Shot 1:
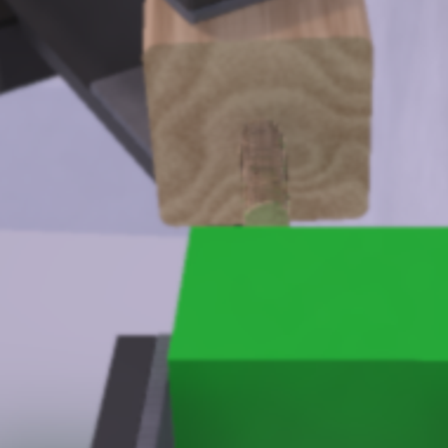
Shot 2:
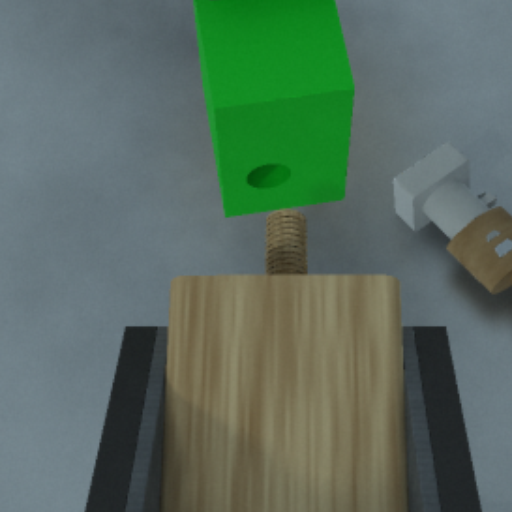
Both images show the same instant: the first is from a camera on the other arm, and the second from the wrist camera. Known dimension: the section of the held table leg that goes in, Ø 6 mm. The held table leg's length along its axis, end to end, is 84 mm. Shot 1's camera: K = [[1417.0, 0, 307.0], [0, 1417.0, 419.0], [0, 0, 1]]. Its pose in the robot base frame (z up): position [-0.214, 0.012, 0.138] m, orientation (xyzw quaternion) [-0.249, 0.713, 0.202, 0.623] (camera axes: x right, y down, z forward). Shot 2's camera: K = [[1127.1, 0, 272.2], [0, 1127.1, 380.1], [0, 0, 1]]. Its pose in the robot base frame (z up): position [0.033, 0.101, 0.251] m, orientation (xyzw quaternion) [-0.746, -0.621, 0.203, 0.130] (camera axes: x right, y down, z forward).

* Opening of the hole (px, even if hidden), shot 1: (370, 283)
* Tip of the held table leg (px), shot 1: (267, 221)
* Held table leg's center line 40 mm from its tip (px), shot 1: (255, 44)
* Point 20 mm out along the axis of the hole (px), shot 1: (367, 200)
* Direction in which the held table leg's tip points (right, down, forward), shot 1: [0.06, 0.73, -0.68]
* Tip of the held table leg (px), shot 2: (286, 219)
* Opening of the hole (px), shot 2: (268, 176)
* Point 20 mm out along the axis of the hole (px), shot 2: (289, 289)
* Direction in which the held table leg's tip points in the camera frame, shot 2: [0.01, -0.90, 0.43]
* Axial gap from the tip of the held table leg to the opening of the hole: 15.0 mm
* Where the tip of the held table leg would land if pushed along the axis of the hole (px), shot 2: (269, 131)
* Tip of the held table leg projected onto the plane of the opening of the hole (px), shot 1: (261, 285)
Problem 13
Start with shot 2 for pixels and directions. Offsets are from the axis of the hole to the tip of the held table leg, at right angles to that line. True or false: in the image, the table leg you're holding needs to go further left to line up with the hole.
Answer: True
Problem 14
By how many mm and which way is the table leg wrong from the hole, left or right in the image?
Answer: 1.4 mm right
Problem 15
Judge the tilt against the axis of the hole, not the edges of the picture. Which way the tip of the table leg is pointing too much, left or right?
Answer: It points too much to the right.
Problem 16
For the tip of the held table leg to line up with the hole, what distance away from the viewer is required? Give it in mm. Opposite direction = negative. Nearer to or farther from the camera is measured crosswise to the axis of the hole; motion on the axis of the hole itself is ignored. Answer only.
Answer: +12.4
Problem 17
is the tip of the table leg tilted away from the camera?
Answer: yes
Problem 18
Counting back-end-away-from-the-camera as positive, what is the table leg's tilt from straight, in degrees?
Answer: -5 degrees
